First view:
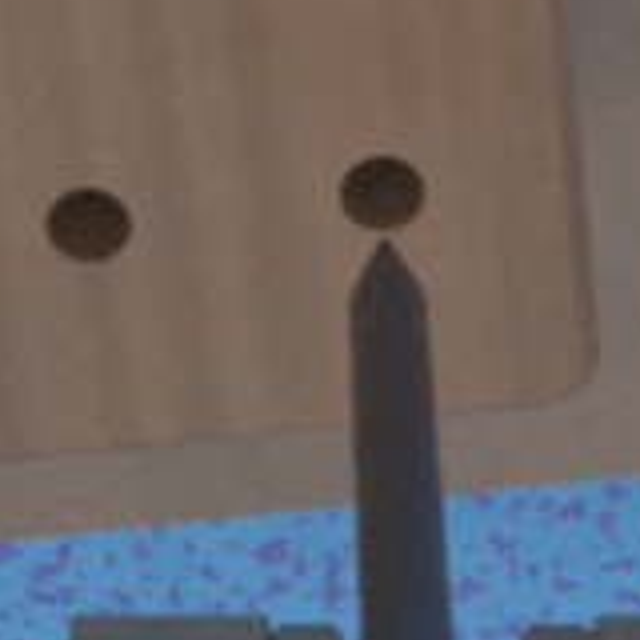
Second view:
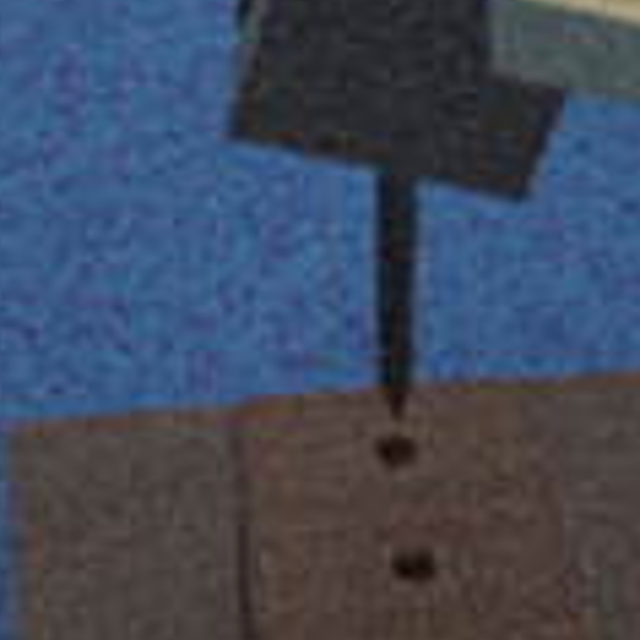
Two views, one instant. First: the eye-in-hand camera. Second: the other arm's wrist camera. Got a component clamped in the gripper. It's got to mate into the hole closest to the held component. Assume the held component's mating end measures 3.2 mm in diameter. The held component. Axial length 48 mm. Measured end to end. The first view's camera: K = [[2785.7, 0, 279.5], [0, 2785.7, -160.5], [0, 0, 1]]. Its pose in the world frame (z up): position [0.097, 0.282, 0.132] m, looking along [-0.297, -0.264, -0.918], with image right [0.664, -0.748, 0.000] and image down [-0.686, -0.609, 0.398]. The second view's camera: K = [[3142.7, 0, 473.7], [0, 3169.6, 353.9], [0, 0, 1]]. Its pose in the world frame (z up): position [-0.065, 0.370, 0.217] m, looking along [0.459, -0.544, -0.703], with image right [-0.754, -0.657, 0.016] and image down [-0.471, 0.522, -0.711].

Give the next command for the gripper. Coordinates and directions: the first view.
It's lined up and straight, so push it straight in.
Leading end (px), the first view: [384, 242]
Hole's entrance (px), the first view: [382, 194]
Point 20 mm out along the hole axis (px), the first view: [401, 482]
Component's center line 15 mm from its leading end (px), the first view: [396, 463]
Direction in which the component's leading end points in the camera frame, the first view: [0.00, -0.40, 0.92]
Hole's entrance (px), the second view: [395, 451]
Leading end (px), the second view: [395, 418]
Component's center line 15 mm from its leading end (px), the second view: [395, 283]
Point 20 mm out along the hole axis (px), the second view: [395, 271]
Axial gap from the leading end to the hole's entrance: 3.9 mm
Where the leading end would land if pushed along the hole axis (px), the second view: [395, 451]
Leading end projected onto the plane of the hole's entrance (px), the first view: [381, 194]
